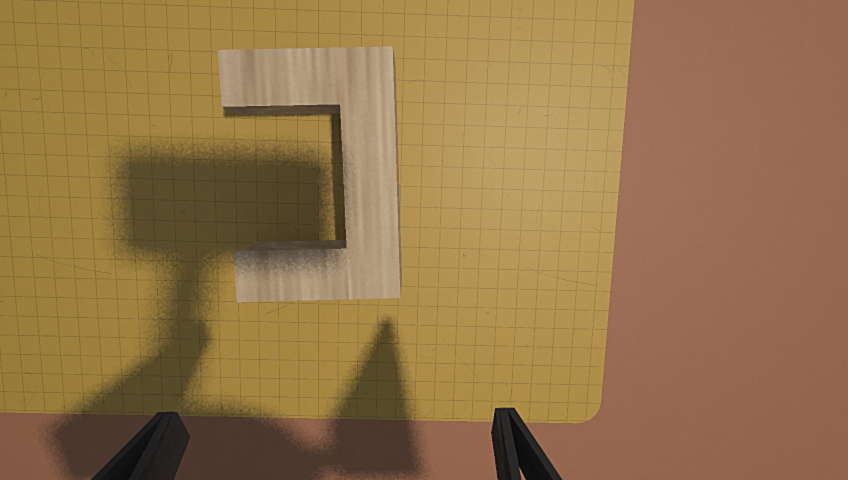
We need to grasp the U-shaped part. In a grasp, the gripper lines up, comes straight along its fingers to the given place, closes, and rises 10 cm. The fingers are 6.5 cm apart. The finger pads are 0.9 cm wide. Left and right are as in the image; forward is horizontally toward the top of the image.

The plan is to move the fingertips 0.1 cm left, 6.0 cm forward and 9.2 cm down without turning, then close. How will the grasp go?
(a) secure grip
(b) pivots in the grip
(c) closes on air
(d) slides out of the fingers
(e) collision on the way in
a
